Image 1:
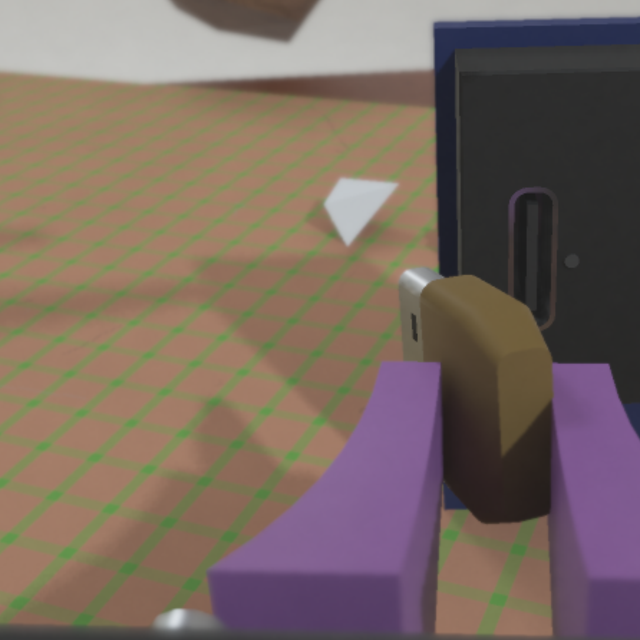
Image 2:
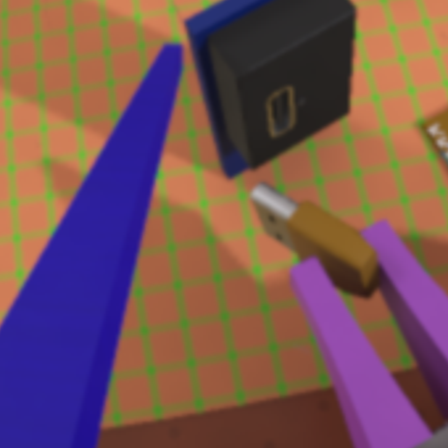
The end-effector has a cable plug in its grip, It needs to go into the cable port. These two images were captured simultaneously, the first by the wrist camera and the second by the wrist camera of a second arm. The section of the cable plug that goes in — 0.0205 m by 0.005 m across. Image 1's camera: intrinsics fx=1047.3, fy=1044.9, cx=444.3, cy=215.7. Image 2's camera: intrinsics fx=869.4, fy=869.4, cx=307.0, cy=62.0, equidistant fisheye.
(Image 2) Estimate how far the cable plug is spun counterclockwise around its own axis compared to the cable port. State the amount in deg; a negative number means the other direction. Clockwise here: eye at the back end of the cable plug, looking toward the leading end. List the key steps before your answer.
Across its leading end, its midline runs from [257, 216] to [271, 200]
Matched to the cable port, that would run from [257, 216] to [271, 200]
So it's rolled about 0°
Answer: 0
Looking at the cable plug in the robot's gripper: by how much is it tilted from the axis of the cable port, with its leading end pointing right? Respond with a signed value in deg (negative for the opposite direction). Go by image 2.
-21
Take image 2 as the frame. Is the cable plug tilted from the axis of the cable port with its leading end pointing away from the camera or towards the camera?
away
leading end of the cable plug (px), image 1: [421, 347]
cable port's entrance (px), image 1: [532, 261]
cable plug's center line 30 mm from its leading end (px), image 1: [526, 434]
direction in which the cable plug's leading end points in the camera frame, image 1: [-0.36, -0.17, 0.92]
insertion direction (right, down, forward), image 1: [-0.03, -0.39, 0.92]
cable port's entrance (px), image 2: [281, 112]
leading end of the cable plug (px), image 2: [264, 208]
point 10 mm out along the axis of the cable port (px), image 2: [304, 144]
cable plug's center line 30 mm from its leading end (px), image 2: [370, 275]
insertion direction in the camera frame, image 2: [-0.55, -0.73, 0.42]
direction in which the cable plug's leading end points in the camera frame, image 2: [-0.78, -0.41, 0.47]
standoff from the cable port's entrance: 17.3 mm
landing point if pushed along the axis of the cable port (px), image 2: [225, 150]
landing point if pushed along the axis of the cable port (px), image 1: [419, 283]
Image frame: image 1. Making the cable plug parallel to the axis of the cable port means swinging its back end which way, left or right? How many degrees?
left, 21 degrees
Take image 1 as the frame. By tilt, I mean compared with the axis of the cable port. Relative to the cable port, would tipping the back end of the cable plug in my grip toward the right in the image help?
No
